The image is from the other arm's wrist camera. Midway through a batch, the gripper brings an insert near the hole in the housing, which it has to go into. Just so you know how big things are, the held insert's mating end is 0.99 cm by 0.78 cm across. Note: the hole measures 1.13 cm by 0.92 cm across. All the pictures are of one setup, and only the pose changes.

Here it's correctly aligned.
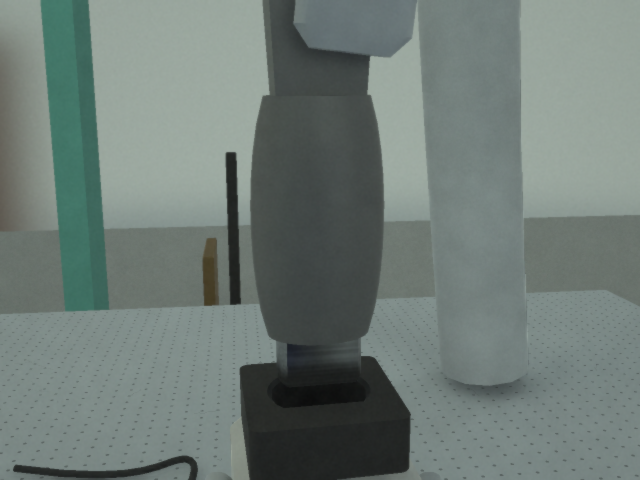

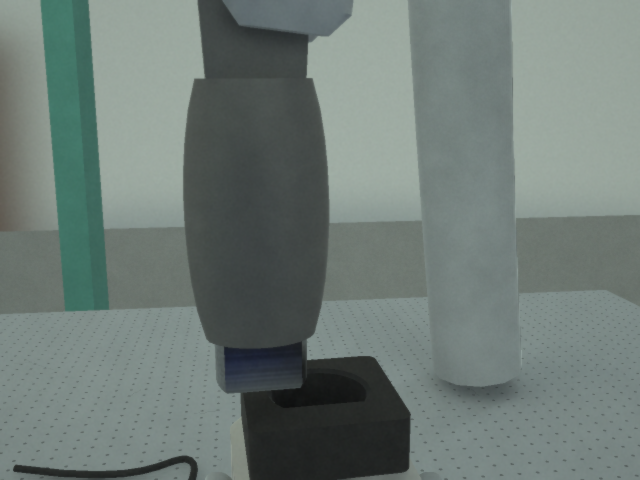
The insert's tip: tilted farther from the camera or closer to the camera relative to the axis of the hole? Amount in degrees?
0 deg
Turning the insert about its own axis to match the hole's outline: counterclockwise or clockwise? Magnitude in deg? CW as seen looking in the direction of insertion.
0 deg
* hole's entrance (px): [318, 389]

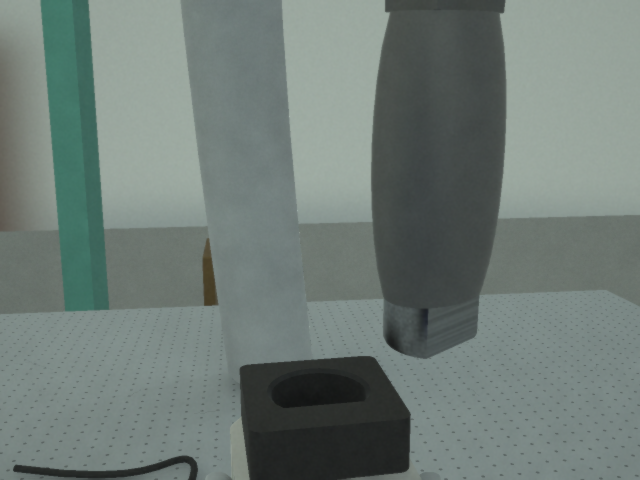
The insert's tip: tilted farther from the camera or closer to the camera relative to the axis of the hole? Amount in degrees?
3 deg farther
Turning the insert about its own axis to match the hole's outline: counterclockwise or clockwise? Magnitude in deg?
31 deg clockwise
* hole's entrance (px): [318, 389]

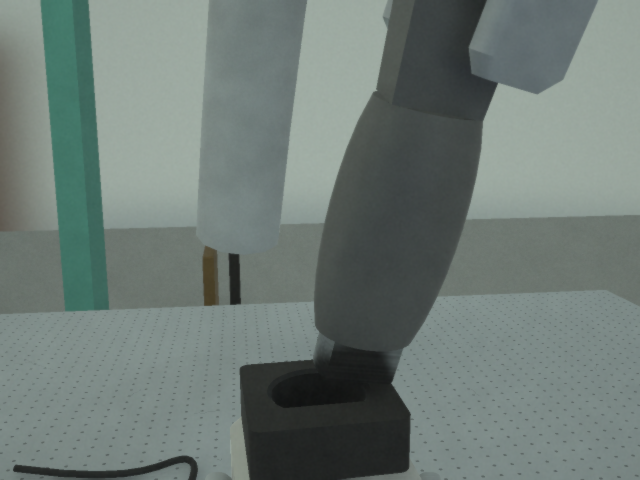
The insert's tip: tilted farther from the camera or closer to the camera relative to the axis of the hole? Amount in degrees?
11 deg farther
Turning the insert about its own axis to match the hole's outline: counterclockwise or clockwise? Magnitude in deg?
2 deg clockwise
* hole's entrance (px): [318, 389]

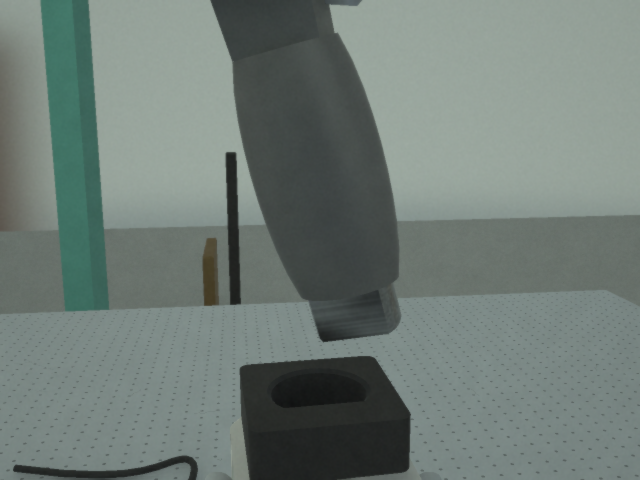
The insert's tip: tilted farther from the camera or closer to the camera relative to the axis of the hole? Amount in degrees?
2 deg farther
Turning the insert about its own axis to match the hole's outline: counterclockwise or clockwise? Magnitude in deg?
26 deg counterclockwise
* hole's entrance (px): [318, 389]
